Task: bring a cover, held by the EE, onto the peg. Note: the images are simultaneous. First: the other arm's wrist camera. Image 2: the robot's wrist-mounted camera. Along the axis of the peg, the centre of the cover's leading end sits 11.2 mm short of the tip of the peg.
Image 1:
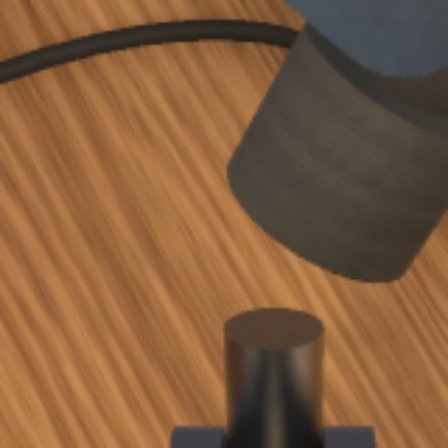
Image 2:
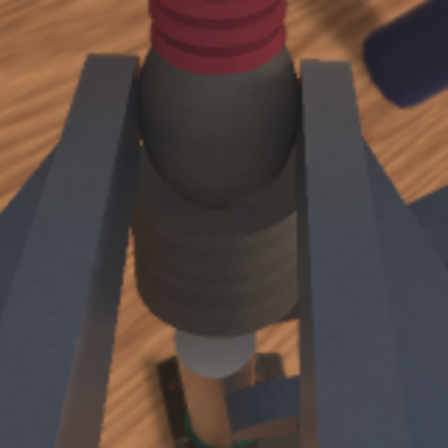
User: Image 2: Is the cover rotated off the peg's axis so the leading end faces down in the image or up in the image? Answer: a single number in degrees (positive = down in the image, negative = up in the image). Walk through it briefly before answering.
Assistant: Leading end at [220, 275]
30 mm back along its center line: [218, 50]
If it were straight, that would be at [215, 187]
The difference has a component of 152.0 px up in the image
At about 10.35 px/mm, that's 152.0 / 10.35 = 14.7 mm
Its back end leans asin(14.7 / 30) = 29° that way, so its leading end points down in the image
=> 29
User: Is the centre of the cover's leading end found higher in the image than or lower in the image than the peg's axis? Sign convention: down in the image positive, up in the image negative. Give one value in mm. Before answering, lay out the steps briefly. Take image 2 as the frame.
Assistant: Leading end at [220, 275], peg at [215, 336]
Gap along the axis ≈ 11.2 mm
Pushed straight on, it lands at [221, 300]
Its miss has a component of 36.3 px up in the image
Scale that way ≈ 8.58 px/mm
Offset = 36.3 / 8.58 = 4.2 mm
=> -4.2
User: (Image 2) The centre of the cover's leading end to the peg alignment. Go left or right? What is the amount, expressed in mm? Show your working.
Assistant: Leading end at [220, 275], peg at [215, 336]
Gap along the axis ≈ 11.2 mm
Pushed straight on, it lands at [221, 300]
Its miss has a component of 6.2 px right
Scale that way ≈ 8.77 px/mm
Offset = 6.2 / 8.77 = 0.7 mm
=> Left, 0.7 mm
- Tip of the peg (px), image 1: [273, 328]
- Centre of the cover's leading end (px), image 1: [317, 218]
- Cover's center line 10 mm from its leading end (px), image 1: [374, 123]
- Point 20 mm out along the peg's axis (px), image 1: [270, 113]
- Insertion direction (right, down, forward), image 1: [0.00, 0.85, 0.52]
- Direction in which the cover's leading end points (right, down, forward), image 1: [-0.48, 0.69, 0.54]
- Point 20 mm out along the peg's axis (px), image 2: [211, 293]
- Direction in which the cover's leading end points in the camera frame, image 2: [0.00, 0.74, 0.67]
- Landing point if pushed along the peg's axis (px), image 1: [316, 334]
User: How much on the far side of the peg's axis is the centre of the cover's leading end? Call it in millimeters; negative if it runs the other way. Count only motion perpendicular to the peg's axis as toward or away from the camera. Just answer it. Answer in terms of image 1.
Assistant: -1.5
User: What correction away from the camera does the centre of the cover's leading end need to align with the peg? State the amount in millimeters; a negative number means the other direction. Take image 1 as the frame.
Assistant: 1.5
